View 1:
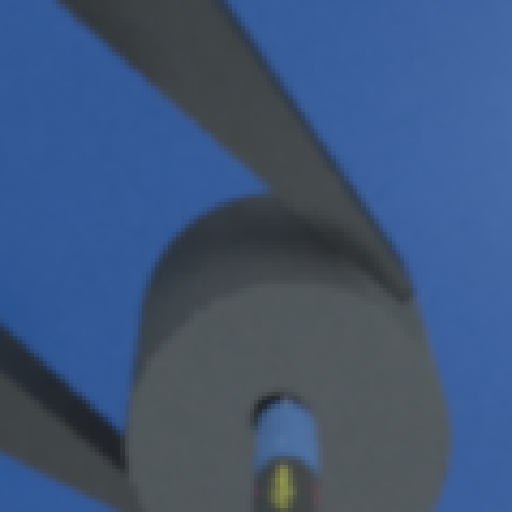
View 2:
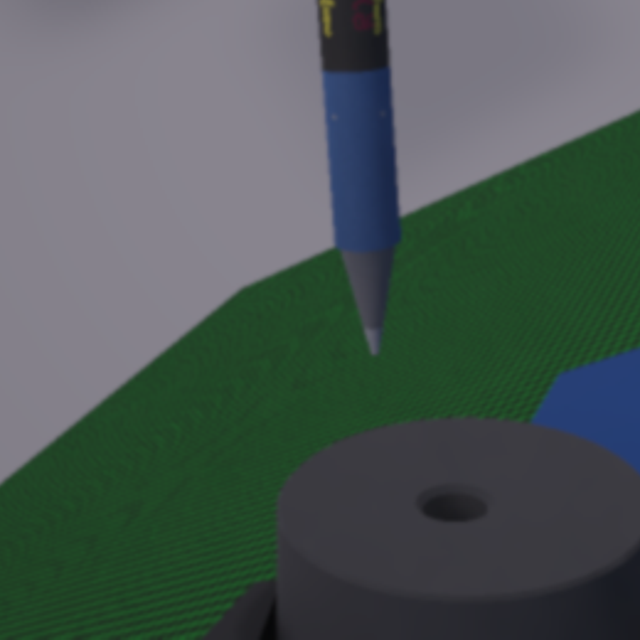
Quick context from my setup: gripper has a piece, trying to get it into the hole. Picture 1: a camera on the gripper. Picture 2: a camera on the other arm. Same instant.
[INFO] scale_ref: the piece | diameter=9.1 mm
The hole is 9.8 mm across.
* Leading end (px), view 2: (375, 353)
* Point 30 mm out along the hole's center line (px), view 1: (285, 501)
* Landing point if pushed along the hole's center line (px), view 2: (375, 536)
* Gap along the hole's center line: 26.0 mm
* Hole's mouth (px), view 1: (280, 423)
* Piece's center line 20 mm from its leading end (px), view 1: (286, 441)
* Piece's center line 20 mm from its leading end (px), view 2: (366, 213)
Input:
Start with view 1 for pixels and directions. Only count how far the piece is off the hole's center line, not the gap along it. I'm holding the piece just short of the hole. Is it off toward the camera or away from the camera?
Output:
It's off toward the camera.
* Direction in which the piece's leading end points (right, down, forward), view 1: [0.02, 0.00, 1.00]
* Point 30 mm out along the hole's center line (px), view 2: (455, 303)
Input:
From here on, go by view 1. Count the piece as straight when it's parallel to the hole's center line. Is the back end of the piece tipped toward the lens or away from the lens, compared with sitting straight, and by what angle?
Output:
Toward the lens, 6°
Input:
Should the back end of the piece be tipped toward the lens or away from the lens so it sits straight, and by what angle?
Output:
Away from the lens, 6°
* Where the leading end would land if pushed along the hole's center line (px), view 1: (281, 340)
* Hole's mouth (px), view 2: (455, 502)
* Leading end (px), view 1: (286, 400)
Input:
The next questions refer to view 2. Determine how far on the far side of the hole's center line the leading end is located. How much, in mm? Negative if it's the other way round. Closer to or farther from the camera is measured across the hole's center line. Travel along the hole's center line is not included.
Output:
-9.5
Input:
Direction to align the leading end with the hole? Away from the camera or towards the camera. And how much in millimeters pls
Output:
9.5 mm away
